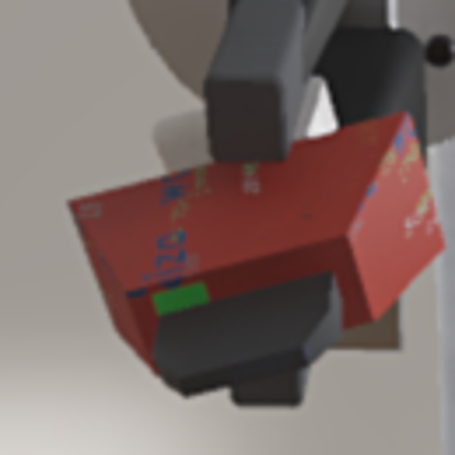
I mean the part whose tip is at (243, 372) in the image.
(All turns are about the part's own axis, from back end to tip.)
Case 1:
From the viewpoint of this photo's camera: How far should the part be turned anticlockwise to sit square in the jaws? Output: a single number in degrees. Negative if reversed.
-14

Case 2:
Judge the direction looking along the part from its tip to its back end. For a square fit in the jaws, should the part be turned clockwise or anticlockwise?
Clockwise

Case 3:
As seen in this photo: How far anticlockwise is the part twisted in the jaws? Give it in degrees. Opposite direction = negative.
14
